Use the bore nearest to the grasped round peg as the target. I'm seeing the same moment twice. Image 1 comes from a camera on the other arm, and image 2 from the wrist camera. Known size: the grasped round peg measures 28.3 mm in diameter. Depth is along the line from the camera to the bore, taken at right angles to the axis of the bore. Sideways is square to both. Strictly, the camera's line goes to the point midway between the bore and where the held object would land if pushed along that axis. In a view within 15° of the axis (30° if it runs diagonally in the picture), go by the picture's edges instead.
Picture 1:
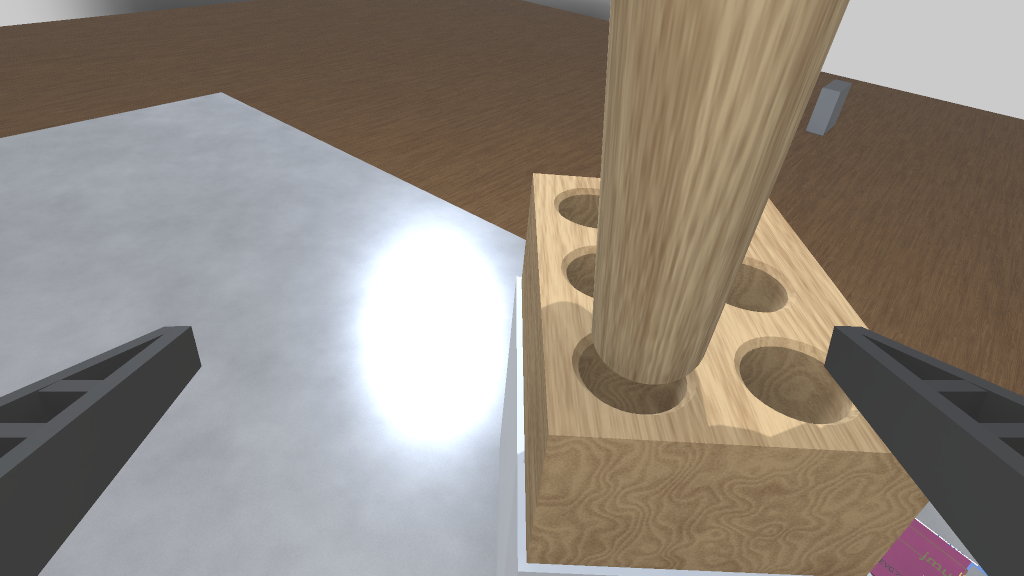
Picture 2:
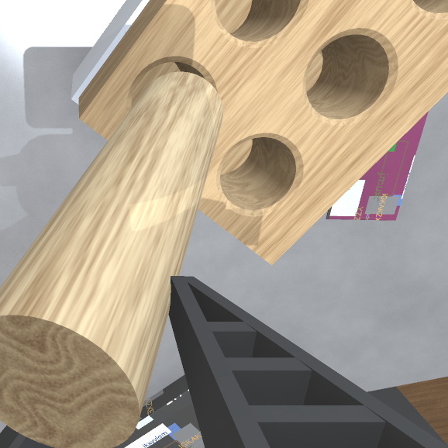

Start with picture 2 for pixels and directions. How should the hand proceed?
Swing the grasped round peg's tail end 19 degrees to the right and 10 degrees toward the top of the picture, pivoting on its leading end. Shift the grasped round peg 1 mm toward the top of the picture. Then slide it straight in.

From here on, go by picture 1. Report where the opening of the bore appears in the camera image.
(633, 367)

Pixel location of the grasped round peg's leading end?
(648, 332)

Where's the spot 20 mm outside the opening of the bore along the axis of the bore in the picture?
(650, 307)

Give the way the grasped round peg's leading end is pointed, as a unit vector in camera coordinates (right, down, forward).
[0.08, 0.56, 0.82]

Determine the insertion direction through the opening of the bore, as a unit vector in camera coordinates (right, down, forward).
[-0.08, 0.81, 0.58]

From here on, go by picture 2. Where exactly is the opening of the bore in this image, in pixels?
(172, 104)

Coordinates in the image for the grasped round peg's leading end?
(179, 114)

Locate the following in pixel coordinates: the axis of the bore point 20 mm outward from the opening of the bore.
(183, 114)

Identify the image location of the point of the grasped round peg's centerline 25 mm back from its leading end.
(165, 143)

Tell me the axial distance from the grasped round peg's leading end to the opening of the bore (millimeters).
13

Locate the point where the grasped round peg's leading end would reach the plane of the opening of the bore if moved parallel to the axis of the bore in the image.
(172, 108)

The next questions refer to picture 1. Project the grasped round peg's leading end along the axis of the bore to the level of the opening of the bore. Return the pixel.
(638, 370)
